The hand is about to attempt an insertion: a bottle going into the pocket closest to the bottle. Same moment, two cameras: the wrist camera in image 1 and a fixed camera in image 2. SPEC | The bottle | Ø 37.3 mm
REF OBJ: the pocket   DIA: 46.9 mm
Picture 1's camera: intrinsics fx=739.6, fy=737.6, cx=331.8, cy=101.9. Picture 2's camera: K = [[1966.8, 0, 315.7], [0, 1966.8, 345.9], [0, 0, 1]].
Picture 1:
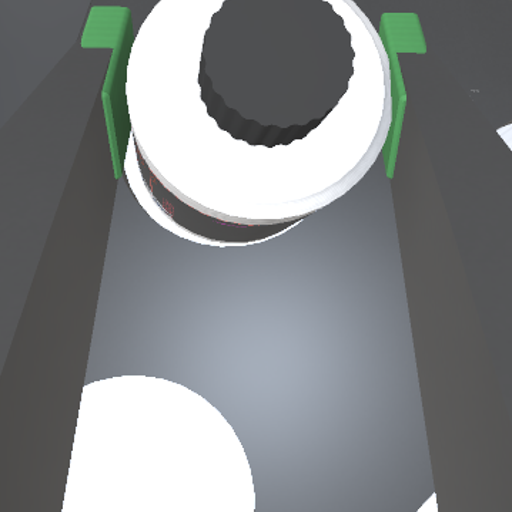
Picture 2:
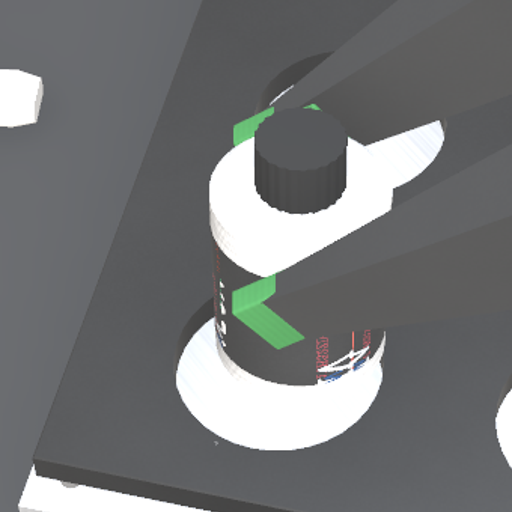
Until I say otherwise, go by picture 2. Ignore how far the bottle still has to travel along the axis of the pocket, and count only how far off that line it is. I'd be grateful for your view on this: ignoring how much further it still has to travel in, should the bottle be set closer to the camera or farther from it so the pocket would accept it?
closer

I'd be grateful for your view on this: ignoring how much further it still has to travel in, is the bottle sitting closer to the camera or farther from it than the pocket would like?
farther

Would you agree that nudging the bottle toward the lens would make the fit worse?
No

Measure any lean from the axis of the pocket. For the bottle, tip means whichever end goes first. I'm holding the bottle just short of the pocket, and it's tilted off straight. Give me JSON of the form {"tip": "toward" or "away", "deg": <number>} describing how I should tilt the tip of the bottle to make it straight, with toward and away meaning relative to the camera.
{"tip": "away", "deg": 7}

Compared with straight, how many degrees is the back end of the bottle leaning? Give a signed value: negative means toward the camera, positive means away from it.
+7°

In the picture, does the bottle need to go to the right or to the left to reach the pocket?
It needs to go to the left.

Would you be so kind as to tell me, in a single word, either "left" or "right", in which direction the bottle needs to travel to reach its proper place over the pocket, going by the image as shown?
left

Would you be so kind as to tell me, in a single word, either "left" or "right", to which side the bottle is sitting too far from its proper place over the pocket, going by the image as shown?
right
